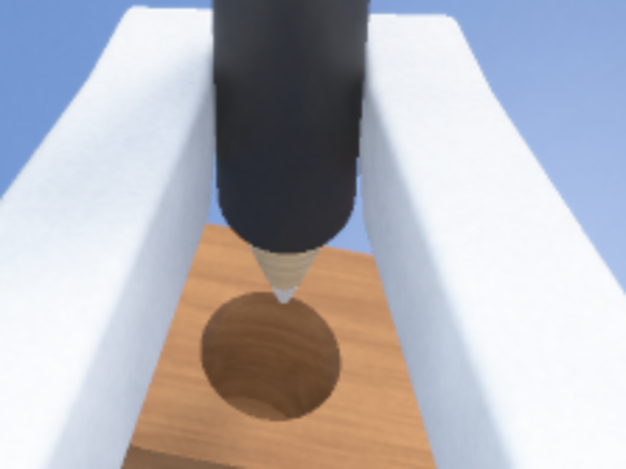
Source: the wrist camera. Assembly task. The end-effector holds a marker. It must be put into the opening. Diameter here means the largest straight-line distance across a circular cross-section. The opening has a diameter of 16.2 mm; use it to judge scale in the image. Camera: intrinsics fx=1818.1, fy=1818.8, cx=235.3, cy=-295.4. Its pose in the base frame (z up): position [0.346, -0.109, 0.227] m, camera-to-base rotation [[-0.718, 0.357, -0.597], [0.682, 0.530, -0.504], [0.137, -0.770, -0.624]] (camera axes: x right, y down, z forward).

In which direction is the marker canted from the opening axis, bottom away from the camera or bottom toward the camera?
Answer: Away
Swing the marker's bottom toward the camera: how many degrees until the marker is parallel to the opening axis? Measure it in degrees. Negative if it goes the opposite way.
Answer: 7
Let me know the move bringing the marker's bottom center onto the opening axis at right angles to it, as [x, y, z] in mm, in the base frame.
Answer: [1.6, 1.3, 0.0]
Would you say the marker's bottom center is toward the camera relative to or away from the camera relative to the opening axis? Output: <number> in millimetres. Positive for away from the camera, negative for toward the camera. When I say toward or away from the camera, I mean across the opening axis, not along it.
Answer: 2.0
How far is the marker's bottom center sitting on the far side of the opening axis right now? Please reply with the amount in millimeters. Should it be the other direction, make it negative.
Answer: 2.0
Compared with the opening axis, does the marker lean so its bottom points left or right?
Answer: Right
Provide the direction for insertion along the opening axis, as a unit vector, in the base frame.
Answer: [0.00, 0.00, -1.00]
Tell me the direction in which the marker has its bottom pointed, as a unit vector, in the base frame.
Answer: [-0.17, 0.03, -0.99]
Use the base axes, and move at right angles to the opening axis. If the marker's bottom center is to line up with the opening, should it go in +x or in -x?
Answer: +x
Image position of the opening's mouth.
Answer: x=270, y=354
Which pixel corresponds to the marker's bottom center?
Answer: x=283, y=297
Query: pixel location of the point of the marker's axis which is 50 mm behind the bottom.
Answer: x=289, y=32
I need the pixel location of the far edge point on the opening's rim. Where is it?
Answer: x=286, y=295
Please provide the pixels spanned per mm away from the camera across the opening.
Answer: 7.8
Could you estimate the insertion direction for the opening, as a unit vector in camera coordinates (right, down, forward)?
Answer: [-0.14, 0.77, 0.62]
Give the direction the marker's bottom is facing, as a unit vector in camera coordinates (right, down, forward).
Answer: [0.01, 0.72, 0.70]
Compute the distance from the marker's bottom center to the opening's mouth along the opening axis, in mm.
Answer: 8.4 mm
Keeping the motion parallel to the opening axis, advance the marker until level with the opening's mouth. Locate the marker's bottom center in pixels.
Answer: x=272, y=338
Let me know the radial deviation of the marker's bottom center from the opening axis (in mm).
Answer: 2.1 mm
